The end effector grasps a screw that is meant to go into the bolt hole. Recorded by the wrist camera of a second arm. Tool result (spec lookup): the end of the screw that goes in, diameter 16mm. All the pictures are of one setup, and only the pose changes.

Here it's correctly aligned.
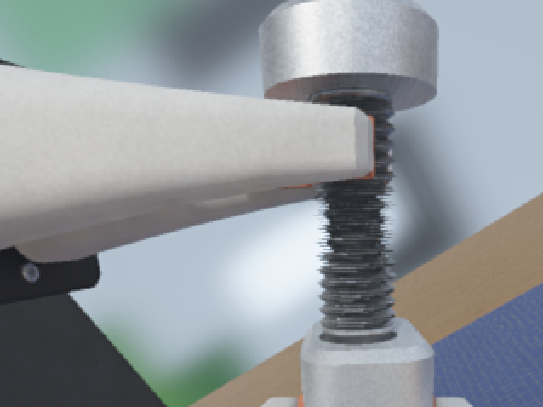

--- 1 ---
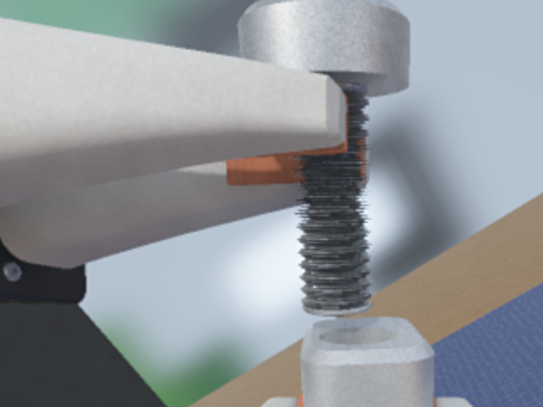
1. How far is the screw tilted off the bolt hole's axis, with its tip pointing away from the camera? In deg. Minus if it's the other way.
4
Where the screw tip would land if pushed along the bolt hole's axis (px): (337, 327)

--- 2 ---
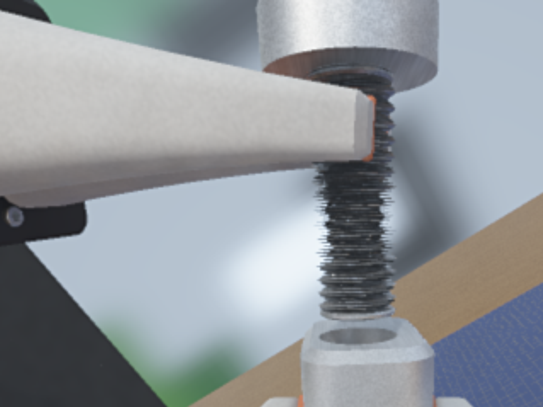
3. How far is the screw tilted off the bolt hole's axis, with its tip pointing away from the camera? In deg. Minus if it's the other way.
0
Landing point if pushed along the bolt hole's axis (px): (358, 335)

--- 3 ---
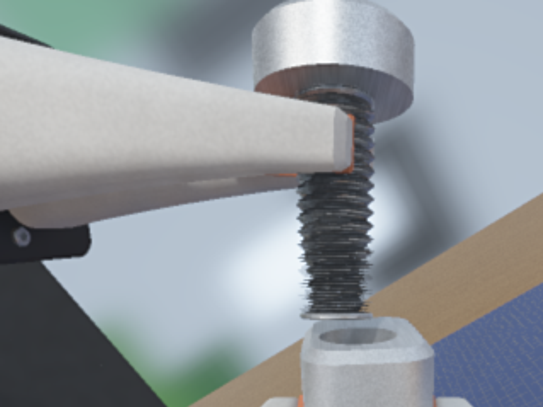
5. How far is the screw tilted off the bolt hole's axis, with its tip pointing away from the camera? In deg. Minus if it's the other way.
-8
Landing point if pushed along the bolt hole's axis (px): (337, 333)

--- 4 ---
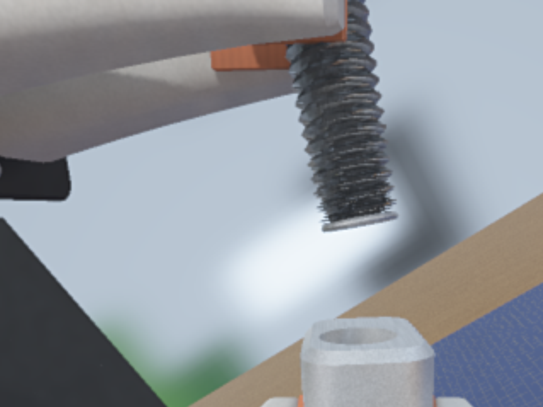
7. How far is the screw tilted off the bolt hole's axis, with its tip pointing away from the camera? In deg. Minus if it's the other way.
-2
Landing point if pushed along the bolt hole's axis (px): (363, 333)
